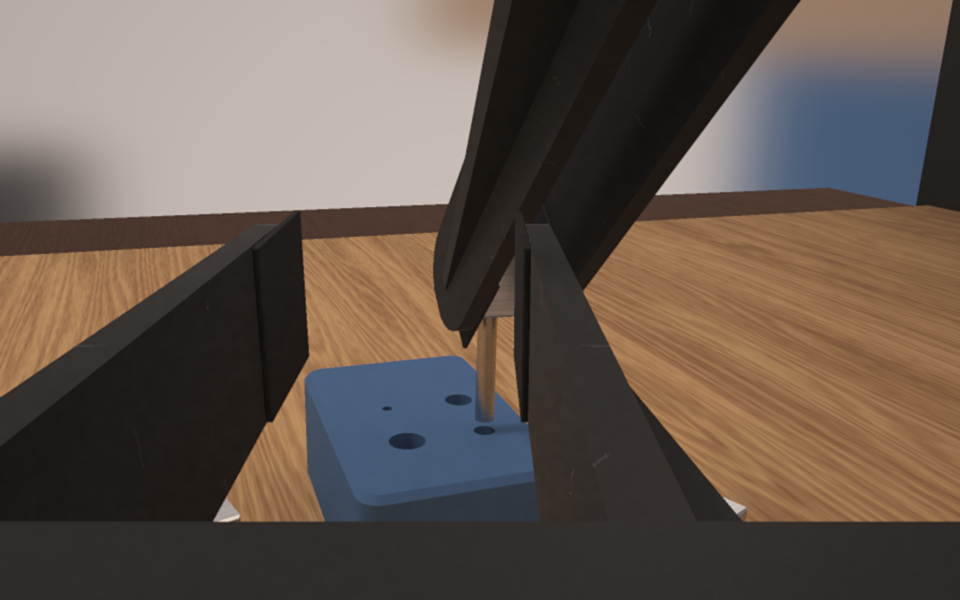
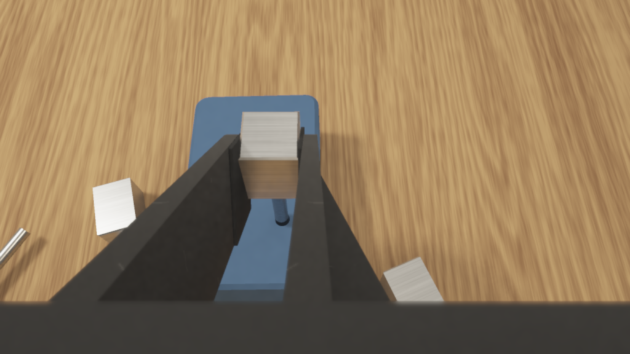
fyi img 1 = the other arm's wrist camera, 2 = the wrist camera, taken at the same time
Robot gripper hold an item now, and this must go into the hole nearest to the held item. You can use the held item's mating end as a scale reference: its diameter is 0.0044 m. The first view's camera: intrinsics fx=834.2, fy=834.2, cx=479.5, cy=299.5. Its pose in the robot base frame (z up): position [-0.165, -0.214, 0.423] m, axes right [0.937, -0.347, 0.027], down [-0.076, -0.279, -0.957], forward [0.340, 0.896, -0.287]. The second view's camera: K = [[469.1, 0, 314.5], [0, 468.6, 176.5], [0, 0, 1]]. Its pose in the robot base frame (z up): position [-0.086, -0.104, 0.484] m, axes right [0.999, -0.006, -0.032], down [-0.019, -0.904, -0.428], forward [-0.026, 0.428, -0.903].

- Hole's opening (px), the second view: [282, 219]
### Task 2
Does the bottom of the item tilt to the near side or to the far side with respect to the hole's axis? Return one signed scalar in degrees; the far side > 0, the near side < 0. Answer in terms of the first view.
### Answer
-5.0
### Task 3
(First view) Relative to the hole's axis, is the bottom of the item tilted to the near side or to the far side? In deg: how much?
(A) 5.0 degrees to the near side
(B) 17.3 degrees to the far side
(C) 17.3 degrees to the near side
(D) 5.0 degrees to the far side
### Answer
A
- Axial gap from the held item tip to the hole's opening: 2.8 mm
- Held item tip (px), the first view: [484, 419]
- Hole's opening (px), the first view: [484, 430]
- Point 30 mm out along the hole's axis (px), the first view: [488, 306]
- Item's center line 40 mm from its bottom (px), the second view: [271, 147]
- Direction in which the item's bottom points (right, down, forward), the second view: [0.00, 0.50, 0.87]
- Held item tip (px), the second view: [281, 216]
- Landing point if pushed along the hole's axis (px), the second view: [282, 219]
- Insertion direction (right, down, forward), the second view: [0.03, 0.43, 0.90]
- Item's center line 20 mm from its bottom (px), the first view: [487, 334]
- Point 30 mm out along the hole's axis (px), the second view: [271, 180]
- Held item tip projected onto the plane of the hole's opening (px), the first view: [484, 430]
